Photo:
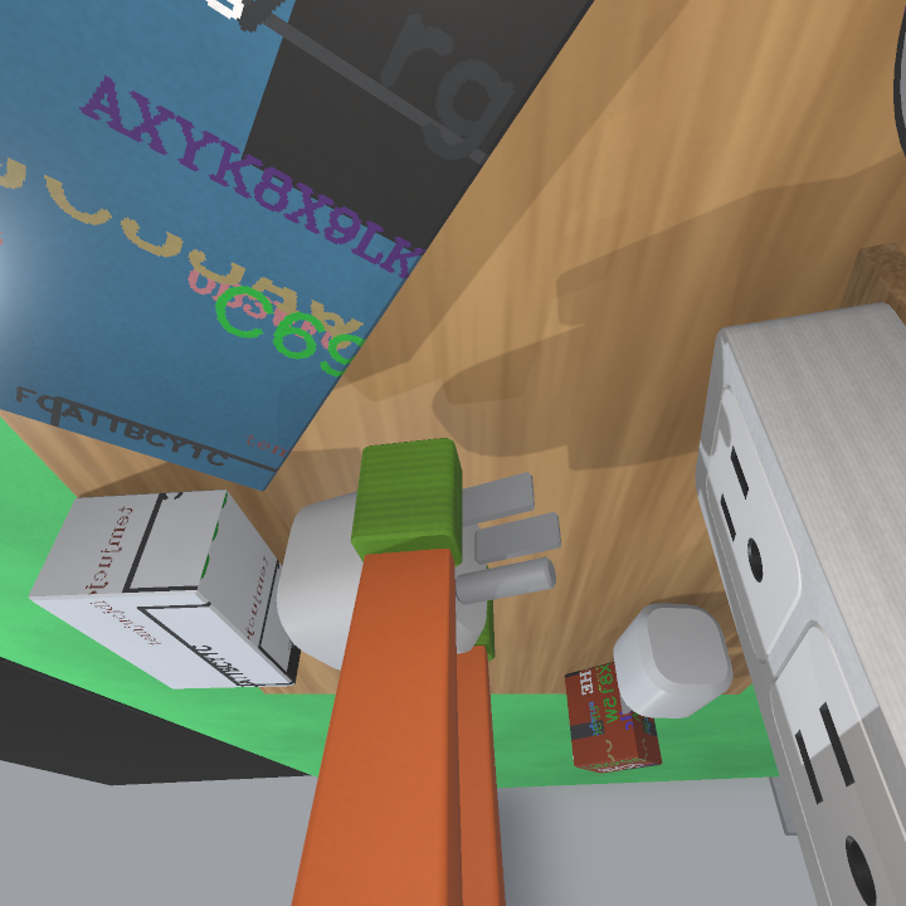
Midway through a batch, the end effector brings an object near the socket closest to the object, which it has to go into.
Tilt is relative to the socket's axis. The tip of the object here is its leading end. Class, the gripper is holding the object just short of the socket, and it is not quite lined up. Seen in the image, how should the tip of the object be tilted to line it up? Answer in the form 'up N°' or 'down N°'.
down 6°

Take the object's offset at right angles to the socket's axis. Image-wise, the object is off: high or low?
High

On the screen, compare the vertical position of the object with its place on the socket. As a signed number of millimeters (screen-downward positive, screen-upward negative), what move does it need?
+1 mm

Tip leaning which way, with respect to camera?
Toward the camera.
